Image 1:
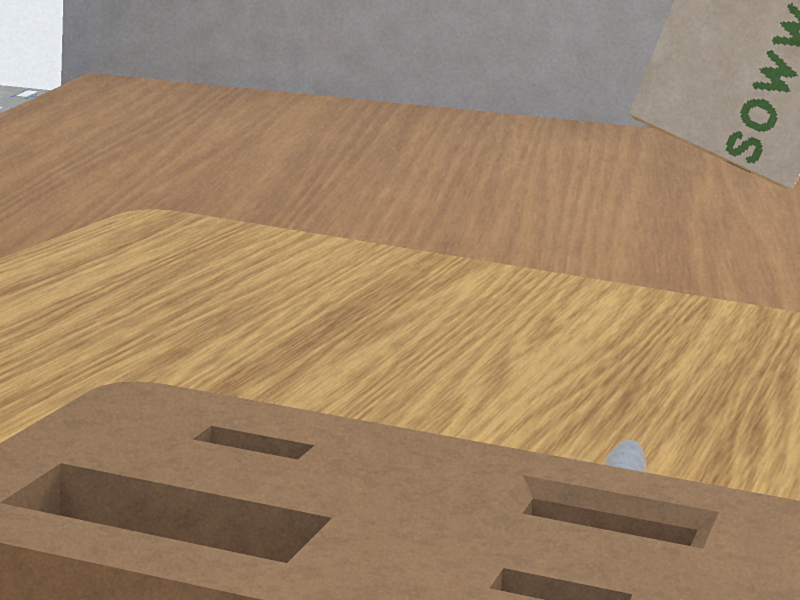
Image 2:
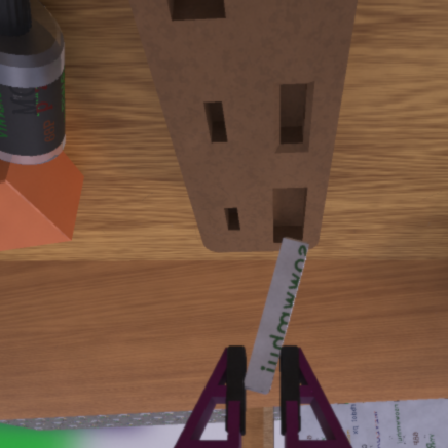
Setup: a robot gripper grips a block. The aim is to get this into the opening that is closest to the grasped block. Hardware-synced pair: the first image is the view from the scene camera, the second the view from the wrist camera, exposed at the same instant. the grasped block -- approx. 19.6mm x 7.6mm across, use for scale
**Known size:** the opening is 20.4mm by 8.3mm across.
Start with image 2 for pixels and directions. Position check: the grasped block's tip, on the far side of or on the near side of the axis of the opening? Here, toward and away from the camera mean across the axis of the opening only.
far side
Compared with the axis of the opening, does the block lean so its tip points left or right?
right
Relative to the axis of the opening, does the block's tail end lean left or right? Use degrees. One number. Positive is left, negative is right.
+16.9
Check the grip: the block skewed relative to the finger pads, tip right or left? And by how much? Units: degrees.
right, 15.2°
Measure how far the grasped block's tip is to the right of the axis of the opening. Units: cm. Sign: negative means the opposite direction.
-0.04
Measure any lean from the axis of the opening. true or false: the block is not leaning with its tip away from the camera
true
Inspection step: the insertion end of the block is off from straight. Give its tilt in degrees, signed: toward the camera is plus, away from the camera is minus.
16.6°
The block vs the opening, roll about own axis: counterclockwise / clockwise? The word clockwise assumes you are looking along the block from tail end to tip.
clockwise
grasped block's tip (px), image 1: (716, 143)
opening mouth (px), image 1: (609, 510)
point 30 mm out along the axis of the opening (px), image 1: (637, 267)
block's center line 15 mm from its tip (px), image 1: (767, 26)
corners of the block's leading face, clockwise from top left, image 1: (649, 99), (797, 166), (785, 188), (634, 119)
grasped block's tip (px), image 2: (295, 250)
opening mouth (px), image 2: (292, 120)
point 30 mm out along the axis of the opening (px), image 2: (294, 193)
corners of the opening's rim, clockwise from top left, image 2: (280, 89), (307, 87), (303, 147), (279, 148)
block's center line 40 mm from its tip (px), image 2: (261, 374)
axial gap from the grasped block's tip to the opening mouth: 4.54 cm
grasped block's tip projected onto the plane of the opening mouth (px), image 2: (291, 139)
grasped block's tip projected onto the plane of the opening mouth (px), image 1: (667, 521)
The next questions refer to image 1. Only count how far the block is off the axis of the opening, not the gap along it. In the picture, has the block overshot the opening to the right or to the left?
It has overshot to the right.
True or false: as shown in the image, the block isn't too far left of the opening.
True
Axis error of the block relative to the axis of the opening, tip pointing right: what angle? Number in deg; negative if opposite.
-14.4
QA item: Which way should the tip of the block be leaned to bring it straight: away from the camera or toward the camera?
The tip should be leaned 18.7° toward the camera.
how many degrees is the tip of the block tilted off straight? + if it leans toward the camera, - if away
-18.7°
